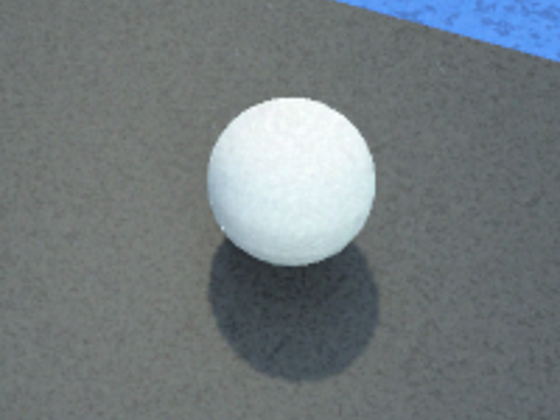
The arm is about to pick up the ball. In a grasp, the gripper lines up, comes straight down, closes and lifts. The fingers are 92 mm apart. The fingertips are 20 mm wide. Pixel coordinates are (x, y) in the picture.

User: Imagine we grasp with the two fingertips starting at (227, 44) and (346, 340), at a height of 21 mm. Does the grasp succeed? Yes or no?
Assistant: Yes
